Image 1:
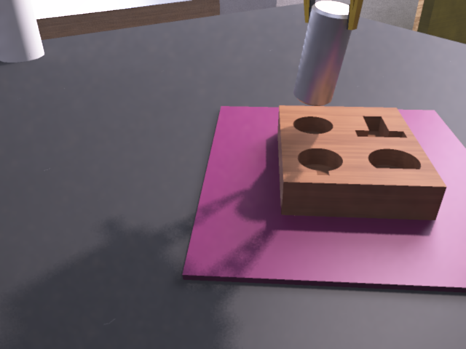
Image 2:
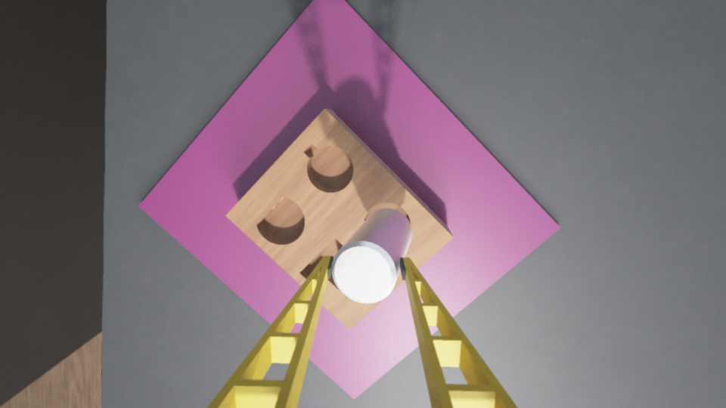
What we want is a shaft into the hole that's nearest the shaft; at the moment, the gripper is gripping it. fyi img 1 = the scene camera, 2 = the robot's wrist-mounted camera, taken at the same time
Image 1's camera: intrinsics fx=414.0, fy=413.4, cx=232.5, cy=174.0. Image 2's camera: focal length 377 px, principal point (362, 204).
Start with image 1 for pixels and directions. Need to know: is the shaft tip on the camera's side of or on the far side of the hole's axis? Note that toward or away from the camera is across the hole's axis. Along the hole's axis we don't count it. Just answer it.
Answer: camera's side
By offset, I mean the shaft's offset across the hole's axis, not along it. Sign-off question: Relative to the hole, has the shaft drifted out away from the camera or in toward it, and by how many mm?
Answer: In toward the camera, 2.4 mm
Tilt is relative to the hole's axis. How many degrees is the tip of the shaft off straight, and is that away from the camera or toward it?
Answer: 5.8°, away from the camera
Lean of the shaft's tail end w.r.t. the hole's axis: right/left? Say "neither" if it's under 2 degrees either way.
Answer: right
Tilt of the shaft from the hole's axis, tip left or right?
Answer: left
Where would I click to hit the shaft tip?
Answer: (312, 97)
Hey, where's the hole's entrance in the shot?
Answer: (313, 124)
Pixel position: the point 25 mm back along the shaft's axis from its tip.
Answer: (319, 68)
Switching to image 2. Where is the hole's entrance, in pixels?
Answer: (387, 225)
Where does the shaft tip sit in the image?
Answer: (388, 231)
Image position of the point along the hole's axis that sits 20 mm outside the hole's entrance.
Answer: (386, 234)
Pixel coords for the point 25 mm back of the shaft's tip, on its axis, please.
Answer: (380, 243)
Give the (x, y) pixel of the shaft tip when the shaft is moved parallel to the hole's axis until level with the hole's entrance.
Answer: (388, 220)
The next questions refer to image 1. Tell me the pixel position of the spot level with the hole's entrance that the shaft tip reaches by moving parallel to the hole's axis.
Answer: (309, 125)
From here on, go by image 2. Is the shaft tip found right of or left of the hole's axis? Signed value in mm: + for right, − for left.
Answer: 0.9
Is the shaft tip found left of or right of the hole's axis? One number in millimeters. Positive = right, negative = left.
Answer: 0.9
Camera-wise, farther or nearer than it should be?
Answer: Nearer
